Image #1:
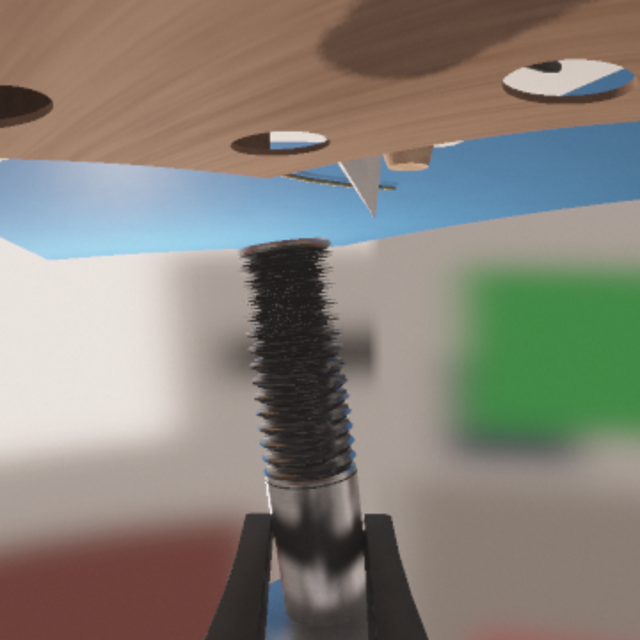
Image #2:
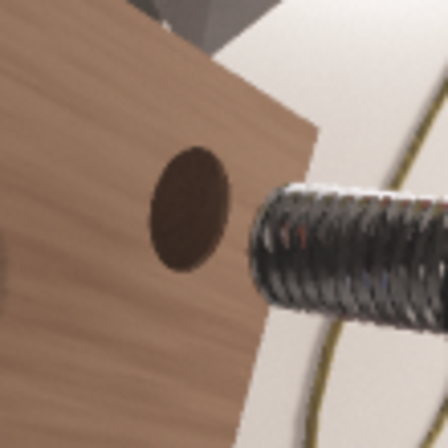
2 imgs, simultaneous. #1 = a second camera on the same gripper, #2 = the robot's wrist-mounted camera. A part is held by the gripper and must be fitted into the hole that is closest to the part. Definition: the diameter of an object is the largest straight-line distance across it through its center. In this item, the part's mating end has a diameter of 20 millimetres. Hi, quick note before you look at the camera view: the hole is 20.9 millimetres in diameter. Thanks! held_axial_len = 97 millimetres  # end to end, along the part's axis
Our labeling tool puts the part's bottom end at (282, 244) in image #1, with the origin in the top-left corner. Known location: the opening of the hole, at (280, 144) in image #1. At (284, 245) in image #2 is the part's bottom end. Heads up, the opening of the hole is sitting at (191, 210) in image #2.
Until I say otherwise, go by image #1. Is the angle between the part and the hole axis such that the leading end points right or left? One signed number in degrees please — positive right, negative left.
-5

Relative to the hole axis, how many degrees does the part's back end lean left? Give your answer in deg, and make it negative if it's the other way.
-5

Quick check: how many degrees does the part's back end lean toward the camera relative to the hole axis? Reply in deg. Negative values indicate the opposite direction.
+1

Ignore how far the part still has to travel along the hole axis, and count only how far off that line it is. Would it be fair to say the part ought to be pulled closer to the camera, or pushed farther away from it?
pushed

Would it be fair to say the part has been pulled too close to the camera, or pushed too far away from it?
pulled
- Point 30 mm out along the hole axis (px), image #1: (286, 285)
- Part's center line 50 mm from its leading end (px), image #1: (312, 483)
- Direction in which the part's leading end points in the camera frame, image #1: [-0.12, -0.98, -0.17]
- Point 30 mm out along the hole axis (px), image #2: (341, 241)
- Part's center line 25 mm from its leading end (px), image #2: (420, 263)
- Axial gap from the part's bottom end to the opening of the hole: 21.7 mm
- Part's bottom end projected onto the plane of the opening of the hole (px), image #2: (178, 222)
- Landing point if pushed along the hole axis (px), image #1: (278, 140)
